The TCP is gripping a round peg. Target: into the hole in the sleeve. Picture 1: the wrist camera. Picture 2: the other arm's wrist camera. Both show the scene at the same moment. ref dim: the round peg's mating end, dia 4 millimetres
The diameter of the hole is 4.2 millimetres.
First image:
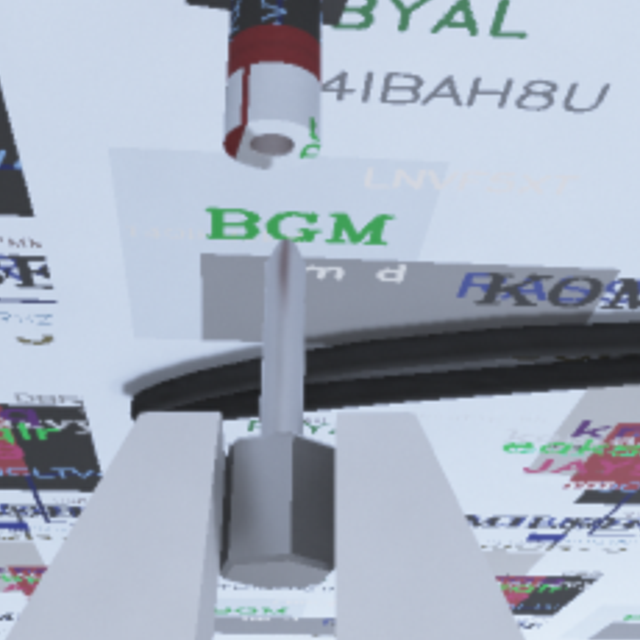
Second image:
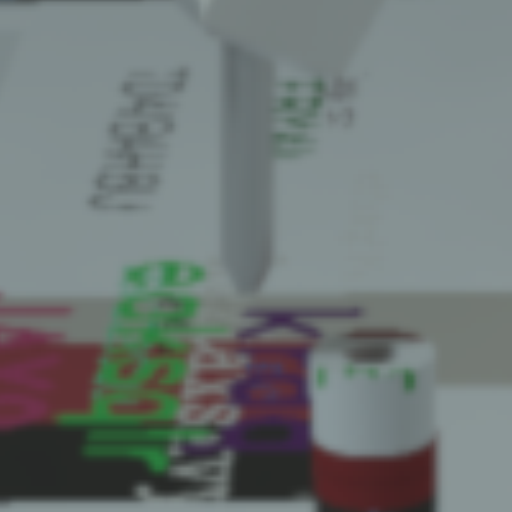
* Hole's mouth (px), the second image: (372, 352)
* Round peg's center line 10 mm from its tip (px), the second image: (247, 164)
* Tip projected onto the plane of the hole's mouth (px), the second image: (250, 364)
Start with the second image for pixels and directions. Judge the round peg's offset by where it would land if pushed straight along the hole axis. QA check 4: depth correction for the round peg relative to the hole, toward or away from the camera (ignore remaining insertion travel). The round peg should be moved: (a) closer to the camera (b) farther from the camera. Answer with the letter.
b
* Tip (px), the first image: (286, 243)
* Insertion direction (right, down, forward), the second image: [0.06, 0.92, 0.40]
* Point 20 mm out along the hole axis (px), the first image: (266, 336)
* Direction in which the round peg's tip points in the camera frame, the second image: [0.02, 0.92, 0.40]
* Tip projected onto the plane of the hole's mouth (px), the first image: (287, 191)
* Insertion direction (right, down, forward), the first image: [0.00, -0.86, 0.50]
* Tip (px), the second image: (247, 290)
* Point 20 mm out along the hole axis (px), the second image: (366, 102)
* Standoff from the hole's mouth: 6 mm
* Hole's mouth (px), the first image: (272, 145)
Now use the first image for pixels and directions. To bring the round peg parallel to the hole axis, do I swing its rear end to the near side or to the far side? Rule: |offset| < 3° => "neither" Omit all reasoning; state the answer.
neither
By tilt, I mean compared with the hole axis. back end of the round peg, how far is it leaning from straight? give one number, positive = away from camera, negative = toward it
-2°
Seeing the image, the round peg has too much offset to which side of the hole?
The right
